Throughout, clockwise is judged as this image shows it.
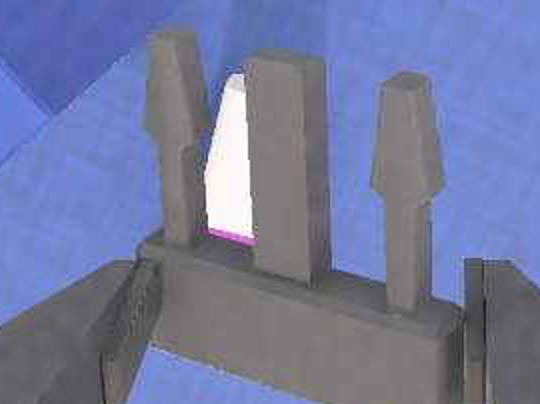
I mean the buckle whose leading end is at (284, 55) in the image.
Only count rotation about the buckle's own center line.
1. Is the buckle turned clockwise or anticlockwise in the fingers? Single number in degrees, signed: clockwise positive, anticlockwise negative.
28
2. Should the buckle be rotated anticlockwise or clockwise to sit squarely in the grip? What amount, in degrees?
28° anticlockwise
